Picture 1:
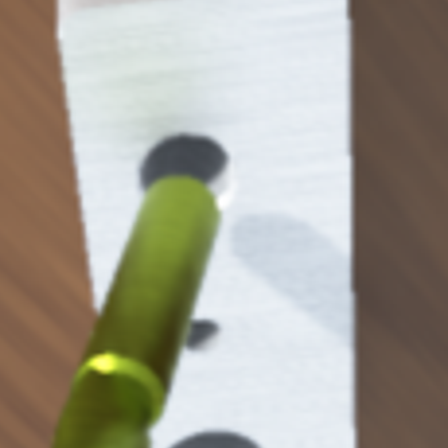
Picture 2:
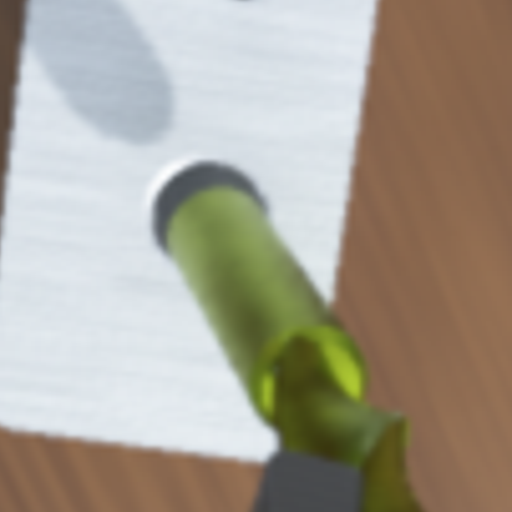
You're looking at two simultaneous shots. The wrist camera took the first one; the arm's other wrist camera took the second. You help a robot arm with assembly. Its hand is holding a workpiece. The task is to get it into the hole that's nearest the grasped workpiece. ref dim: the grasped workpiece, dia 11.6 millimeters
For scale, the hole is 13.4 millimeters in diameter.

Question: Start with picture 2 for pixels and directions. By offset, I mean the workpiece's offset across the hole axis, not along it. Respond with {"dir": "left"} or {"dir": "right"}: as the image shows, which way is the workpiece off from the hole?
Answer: {"dir": "right"}

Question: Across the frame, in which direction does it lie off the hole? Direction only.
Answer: right

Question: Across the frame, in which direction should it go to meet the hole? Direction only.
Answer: left

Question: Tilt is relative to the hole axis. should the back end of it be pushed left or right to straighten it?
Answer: left

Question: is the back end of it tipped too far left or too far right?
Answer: right

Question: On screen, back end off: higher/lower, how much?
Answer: Lower, 8°

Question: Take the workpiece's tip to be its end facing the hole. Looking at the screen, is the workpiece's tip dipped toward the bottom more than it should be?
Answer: No

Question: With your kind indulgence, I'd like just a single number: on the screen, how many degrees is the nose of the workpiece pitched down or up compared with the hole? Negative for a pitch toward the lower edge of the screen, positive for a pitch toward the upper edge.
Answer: +8°
